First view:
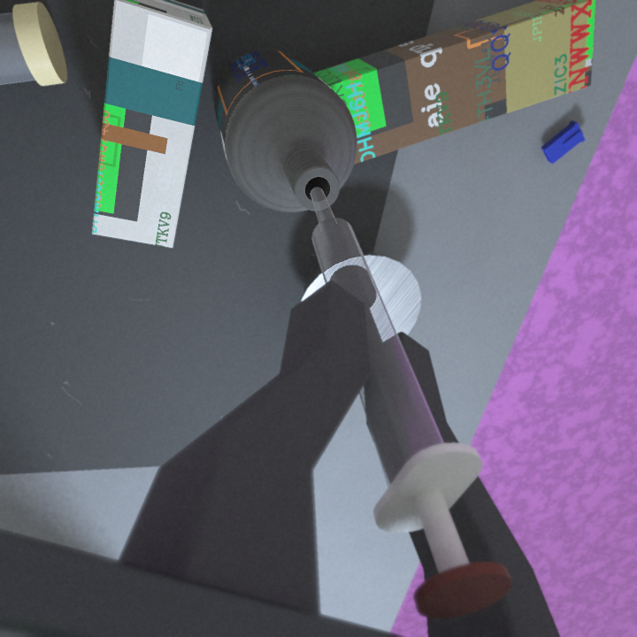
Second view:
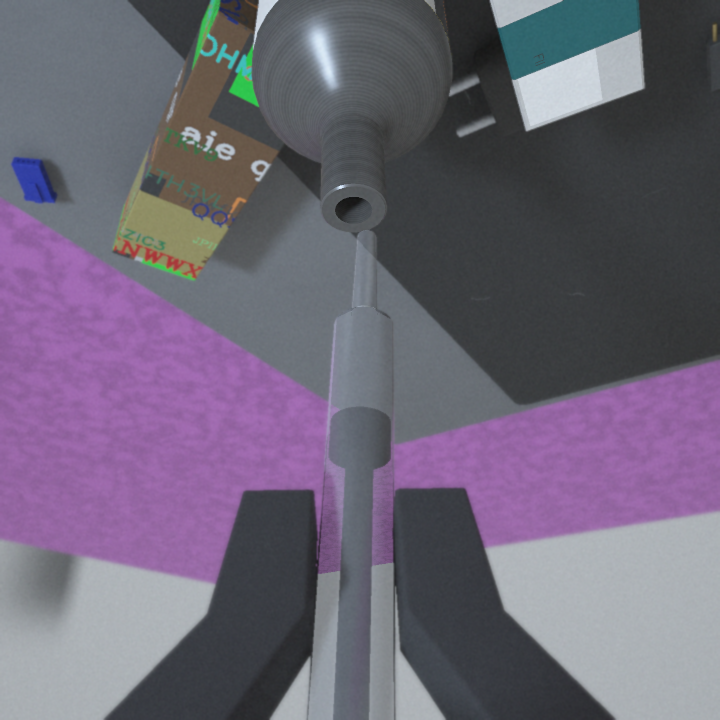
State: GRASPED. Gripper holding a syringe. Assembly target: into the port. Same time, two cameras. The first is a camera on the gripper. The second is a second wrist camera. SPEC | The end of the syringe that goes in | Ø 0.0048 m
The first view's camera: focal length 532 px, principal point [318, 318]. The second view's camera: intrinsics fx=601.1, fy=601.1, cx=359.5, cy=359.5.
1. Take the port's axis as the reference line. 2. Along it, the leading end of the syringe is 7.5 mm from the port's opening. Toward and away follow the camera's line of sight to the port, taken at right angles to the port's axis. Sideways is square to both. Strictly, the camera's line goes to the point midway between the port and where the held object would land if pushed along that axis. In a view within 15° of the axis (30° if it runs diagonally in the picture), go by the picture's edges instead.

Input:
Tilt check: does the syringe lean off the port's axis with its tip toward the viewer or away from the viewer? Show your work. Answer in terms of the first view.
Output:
If it were straight, the syringe would be seen about 24° from end-on
It's seen about 29° from end-on
Its rear end leans 29 - 24 = 5° away from the viewer, so its tip points toward the viewer
Answer: toward
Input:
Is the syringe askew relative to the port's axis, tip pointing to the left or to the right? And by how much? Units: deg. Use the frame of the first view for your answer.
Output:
5 degrees right
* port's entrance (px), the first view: [317, 189]
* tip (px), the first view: [316, 193]
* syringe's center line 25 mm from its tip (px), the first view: [333, 238]
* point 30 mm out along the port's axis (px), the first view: [342, 230]
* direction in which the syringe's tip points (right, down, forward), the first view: [-0.17, -0.64, 0.75]
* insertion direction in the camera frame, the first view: [-0.22, -0.55, 0.81]
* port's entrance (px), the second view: [353, 210]
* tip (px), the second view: [366, 237]
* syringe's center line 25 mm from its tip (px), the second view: [363, 331]
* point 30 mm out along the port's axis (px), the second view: [355, 329]
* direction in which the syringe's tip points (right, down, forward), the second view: [0.03, -0.80, 0.60]
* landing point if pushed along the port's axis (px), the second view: [366, 210]
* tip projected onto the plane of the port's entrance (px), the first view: [311, 184]
